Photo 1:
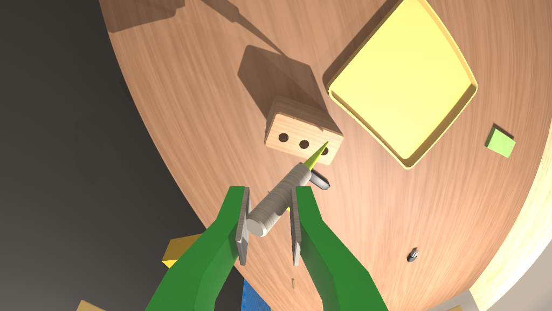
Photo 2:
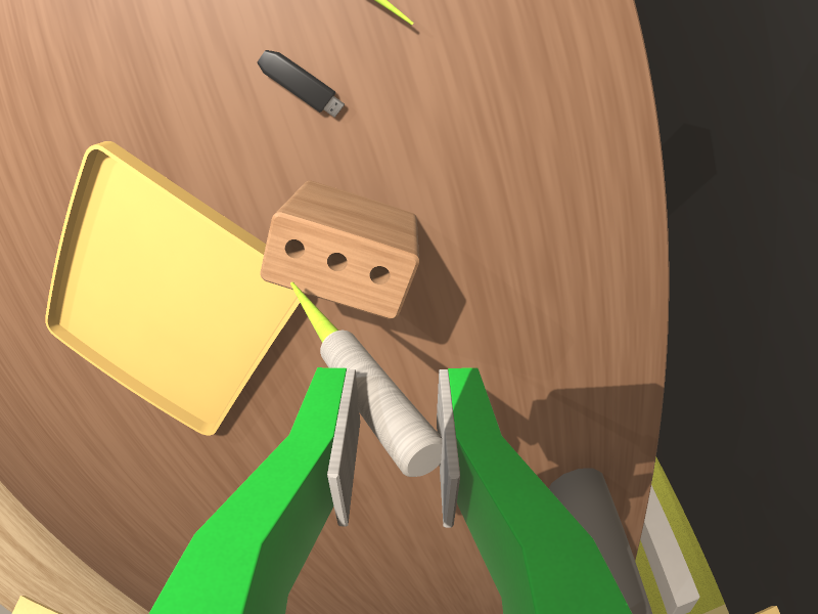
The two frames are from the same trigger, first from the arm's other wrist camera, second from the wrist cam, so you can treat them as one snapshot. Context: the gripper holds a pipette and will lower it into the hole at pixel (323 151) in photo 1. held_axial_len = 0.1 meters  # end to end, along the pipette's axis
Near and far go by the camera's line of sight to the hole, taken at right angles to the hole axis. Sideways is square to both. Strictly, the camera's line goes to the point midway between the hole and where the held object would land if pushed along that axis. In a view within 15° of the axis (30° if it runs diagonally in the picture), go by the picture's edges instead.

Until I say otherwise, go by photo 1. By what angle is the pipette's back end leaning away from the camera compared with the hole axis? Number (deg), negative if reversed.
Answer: -15
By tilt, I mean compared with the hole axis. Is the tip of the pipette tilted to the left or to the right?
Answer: The tip is tilted to the right.
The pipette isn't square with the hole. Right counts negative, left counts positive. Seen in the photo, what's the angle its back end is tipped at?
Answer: 26°
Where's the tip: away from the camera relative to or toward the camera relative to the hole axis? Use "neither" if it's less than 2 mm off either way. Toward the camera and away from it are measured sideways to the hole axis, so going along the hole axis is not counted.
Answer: Toward
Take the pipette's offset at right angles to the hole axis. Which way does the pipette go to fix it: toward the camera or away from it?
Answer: Away from the camera, 10 mm.
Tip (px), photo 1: x=327, y=141
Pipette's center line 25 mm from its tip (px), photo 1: x=316, y=155
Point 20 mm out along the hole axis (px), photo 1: x=328, y=163
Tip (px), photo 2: x=292, y=283
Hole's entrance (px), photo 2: x=294, y=248
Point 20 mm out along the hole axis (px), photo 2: x=281, y=269
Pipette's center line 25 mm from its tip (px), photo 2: x=312, y=311
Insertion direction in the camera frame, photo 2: [0.00, -0.48, 0.88]
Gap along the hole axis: 7 mm
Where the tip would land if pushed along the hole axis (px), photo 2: x=296, y=275
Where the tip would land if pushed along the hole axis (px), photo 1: x=325, y=138
